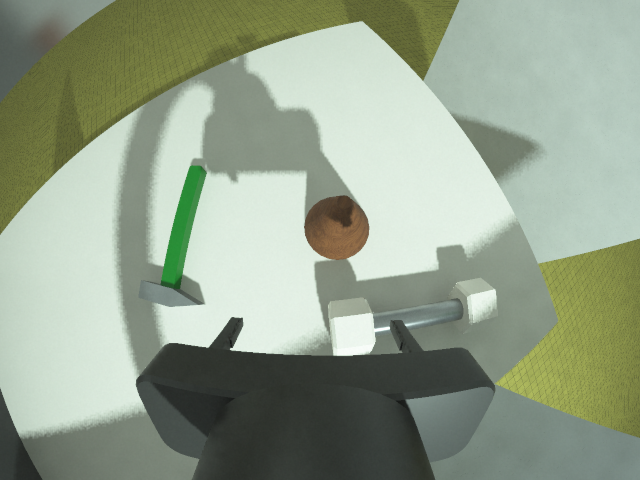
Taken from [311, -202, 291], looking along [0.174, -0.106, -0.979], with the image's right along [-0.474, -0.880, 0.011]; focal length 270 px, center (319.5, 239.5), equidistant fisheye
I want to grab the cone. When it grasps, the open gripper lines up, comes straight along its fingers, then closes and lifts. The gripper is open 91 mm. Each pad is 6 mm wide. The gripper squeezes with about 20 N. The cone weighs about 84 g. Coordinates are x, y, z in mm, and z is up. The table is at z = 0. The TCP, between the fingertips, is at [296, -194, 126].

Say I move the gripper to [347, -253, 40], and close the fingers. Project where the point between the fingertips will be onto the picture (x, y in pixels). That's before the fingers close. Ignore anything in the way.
[346, 236]

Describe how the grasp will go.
A finger catches its edge, and pushes it aside.

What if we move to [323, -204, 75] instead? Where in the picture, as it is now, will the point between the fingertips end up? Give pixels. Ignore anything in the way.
[311, 281]

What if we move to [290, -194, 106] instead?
[320, 328]
